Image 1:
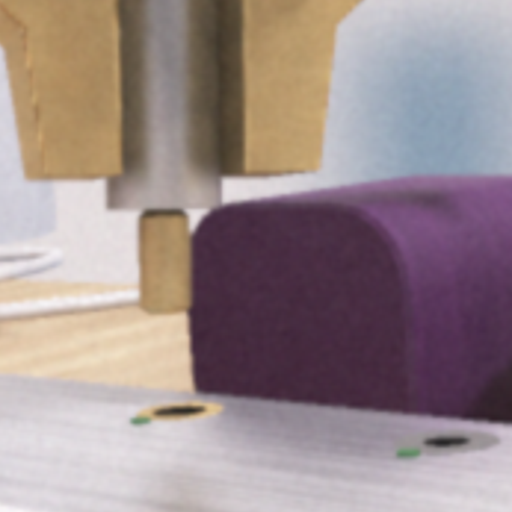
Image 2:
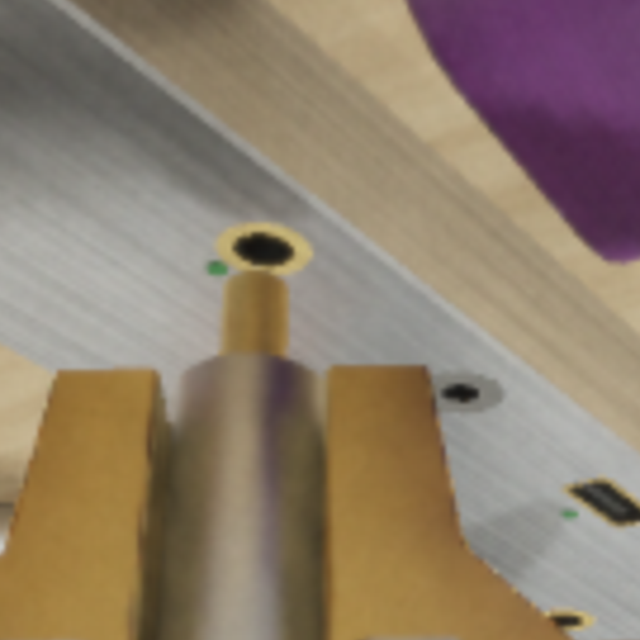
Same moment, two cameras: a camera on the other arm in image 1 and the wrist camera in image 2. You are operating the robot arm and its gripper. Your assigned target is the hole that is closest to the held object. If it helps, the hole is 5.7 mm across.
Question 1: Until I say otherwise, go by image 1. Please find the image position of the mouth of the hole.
(179, 411)
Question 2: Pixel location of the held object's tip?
(165, 313)
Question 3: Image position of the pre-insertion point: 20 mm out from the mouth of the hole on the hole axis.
(164, 214)
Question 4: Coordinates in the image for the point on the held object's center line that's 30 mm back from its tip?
(159, 27)
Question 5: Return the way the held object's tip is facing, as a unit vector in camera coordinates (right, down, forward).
[0.02, 1.00, 0.05]
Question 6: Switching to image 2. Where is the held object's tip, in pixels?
(256, 282)
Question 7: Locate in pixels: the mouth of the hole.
(263, 249)
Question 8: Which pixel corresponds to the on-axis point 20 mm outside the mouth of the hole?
(241, 449)
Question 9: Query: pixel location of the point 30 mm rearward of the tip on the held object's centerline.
(242, 620)
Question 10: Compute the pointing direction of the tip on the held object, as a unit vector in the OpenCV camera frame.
[-0.01, -0.81, 0.59]
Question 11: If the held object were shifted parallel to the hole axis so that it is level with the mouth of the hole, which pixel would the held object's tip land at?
(266, 194)
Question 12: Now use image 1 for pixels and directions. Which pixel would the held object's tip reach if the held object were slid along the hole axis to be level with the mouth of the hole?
(171, 395)
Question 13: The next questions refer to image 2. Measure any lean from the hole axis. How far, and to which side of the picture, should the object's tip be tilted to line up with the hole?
3.4° to the right
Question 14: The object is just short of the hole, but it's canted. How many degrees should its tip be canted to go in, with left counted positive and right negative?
-3.4°
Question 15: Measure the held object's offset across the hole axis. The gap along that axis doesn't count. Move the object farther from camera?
Yes
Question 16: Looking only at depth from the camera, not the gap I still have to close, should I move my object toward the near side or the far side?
Toward the far side.
